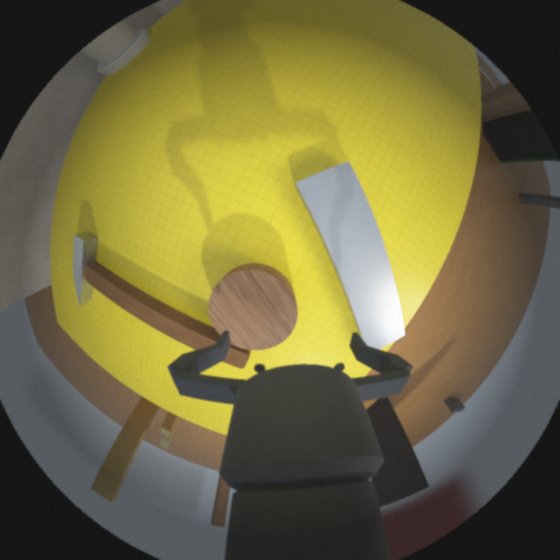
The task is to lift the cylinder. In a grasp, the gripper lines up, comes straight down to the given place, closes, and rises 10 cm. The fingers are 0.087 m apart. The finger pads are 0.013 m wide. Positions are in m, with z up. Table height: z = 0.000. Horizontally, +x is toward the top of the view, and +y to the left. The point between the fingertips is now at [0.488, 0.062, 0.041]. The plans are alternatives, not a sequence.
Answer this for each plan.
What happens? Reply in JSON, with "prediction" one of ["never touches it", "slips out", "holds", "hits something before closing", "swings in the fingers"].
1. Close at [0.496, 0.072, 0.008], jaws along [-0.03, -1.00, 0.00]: {"prediction": "hits something before closing"}
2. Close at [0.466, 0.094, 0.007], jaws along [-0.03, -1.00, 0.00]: {"prediction": "hits something before closing"}
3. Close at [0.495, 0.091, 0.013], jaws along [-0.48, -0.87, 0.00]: {"prediction": "holds"}
